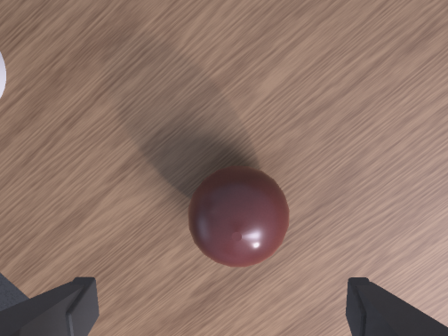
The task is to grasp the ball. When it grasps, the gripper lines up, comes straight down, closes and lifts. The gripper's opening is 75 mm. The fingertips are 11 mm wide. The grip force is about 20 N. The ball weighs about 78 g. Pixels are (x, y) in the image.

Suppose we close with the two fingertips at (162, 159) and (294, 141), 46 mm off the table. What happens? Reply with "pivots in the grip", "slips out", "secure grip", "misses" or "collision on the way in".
misses
